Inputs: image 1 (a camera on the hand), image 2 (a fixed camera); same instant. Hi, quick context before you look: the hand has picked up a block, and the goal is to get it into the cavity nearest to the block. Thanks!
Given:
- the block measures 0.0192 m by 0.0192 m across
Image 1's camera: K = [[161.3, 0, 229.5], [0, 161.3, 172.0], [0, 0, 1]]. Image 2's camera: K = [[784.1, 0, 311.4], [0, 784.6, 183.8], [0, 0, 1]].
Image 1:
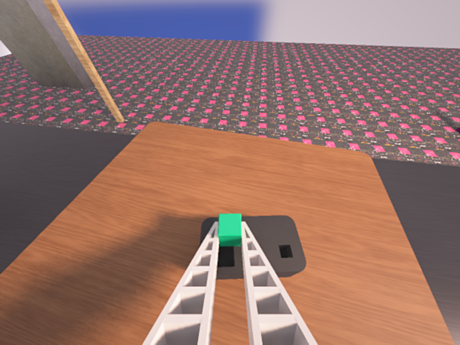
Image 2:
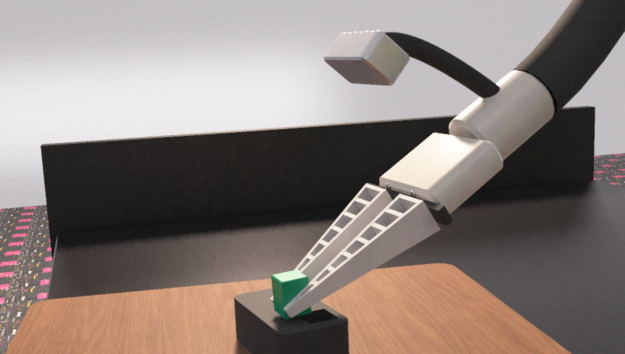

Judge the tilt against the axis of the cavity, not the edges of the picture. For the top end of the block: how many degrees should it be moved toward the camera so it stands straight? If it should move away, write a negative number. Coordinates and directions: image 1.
+3°
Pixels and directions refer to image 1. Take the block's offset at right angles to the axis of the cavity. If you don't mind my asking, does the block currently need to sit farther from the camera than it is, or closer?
closer
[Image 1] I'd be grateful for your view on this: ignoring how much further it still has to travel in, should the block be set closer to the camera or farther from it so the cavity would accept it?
closer
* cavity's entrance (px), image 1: [222, 253]
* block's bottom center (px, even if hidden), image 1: [230, 235]
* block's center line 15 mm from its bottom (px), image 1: [229, 229]
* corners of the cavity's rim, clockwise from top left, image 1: [210, 241], [233, 240], [234, 266], [209, 267]
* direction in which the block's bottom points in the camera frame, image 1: [0.01, 0.67, 0.74]
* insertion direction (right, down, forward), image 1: [0.00, 0.64, 0.77]
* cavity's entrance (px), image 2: [316, 316]
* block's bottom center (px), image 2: [292, 312]
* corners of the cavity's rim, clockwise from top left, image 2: [295, 314], [324, 308], [338, 317], [309, 324]
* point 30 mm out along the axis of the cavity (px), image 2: [315, 273]
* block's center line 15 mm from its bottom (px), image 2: [290, 291]
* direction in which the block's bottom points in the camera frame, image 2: [0.08, 0.98, 0.20]
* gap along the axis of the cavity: 3 mm
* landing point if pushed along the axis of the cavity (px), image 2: [293, 316]
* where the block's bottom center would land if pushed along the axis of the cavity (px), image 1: [230, 236]
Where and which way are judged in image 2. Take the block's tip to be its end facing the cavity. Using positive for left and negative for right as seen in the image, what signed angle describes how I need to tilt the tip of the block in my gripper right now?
2°
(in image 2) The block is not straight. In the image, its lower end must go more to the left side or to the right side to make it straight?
left
